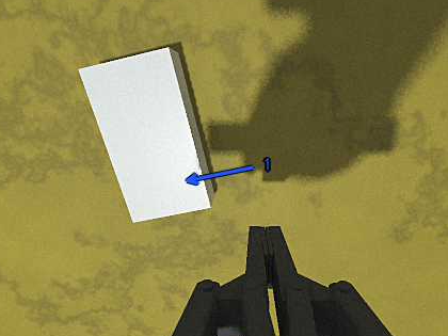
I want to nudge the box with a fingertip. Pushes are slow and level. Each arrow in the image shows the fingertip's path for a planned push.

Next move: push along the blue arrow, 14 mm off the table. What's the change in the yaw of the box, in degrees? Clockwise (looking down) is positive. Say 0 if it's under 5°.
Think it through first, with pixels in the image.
The push goes from [252, 167] to [187, 180].
In the image, it goes mostly left.
The center of mass is at [155, 140].
The push's line passes below the center of mass.
Pushing left, below the center of mass, turns it clockwise.
Answer: 18
